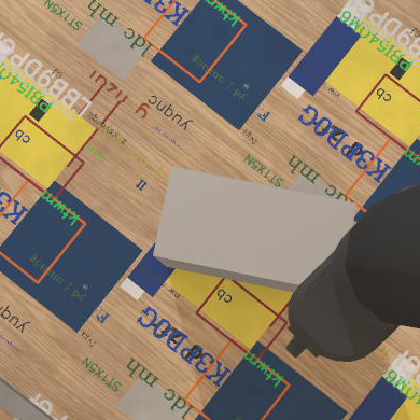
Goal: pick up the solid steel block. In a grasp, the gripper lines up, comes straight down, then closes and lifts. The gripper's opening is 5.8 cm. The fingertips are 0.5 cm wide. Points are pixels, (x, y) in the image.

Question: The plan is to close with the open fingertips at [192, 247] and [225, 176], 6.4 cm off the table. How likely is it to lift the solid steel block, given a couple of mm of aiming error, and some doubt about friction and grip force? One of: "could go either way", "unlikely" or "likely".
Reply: unlikely
